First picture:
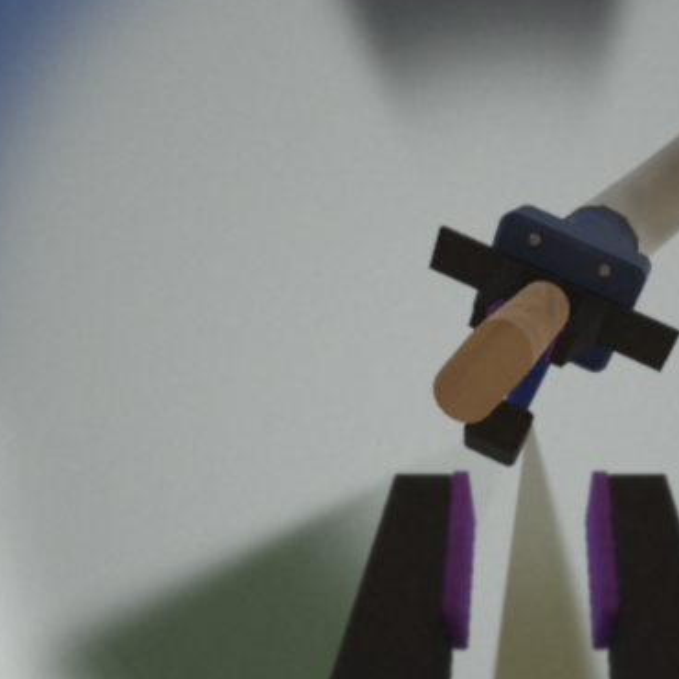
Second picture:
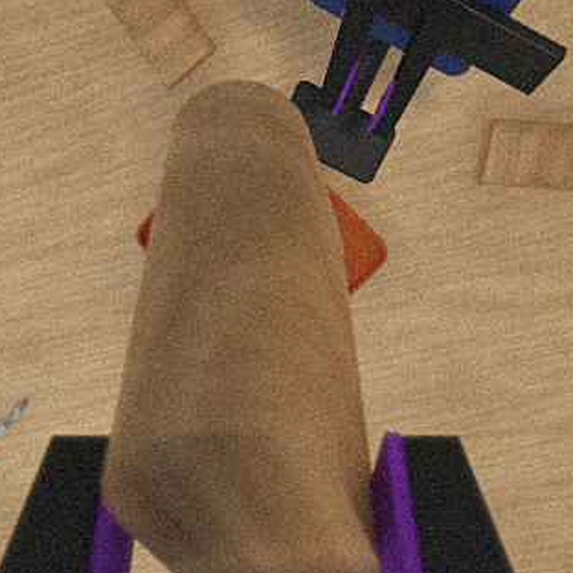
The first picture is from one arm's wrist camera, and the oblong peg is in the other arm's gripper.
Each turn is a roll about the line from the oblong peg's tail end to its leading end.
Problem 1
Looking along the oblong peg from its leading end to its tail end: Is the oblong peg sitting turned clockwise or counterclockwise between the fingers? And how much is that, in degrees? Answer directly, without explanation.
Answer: Clockwise, 20°
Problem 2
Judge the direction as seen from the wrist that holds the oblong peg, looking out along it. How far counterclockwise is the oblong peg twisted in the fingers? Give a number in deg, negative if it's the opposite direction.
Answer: 20
